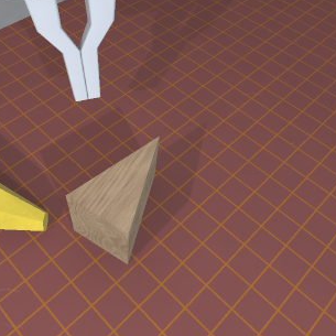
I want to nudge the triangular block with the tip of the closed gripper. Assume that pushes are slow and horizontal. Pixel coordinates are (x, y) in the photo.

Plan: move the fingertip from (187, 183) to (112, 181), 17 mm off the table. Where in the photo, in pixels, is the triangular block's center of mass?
(119, 204)

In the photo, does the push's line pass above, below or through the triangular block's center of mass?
Above it

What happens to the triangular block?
It slides, and turns counterclockwise by about 60° (seen from above).
